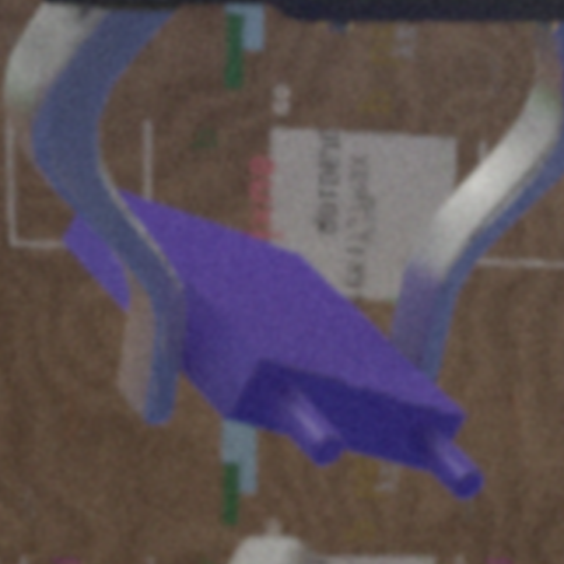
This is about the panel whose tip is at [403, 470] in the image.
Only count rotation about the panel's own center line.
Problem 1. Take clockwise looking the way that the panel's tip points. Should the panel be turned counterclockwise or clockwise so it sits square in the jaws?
Clockwise
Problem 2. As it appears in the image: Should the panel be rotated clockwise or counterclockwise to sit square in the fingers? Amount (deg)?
Counterclockwise, 22 degrees
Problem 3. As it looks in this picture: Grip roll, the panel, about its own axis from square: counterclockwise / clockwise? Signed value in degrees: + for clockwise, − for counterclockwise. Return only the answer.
22
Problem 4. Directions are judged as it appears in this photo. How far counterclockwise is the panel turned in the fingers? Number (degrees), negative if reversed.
-22
